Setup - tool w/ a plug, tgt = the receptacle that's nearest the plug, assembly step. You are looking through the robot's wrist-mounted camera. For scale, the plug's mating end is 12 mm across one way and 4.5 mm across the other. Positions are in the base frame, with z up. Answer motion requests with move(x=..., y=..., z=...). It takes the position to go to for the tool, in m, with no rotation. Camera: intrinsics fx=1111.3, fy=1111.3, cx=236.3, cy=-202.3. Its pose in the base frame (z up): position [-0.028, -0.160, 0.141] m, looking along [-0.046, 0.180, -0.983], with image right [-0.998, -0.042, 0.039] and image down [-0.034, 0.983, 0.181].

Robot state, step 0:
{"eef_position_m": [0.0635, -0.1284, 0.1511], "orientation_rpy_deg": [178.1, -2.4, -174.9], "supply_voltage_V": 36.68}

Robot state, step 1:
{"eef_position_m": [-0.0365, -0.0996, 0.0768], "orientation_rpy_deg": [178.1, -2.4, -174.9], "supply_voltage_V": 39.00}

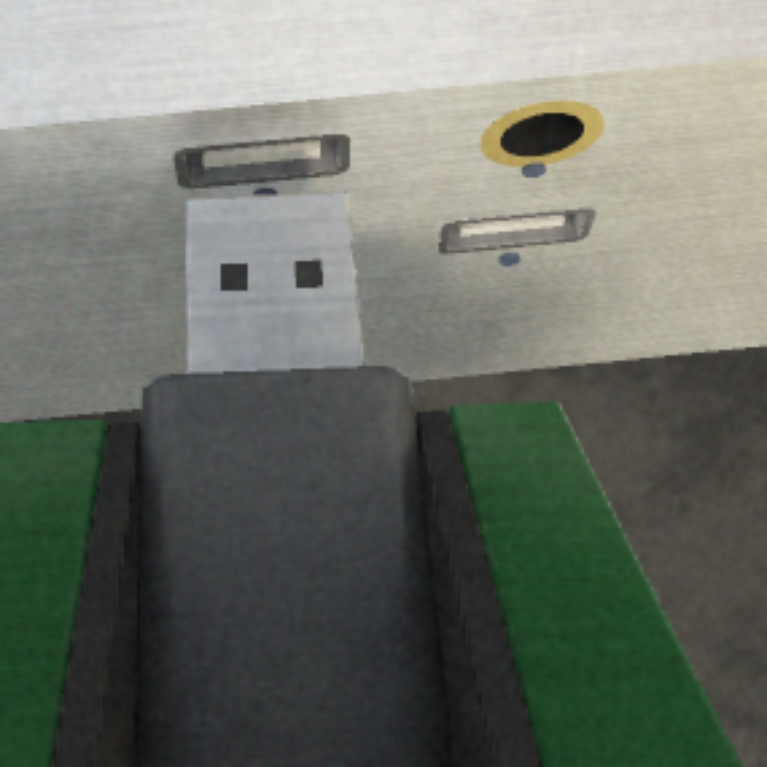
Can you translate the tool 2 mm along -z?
move(x=-0.0365, y=-0.0996, z=0.0748)
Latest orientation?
[178.1, -2.4, -174.9]
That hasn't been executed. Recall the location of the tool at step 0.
[0.0635, -0.1284, 0.1511]
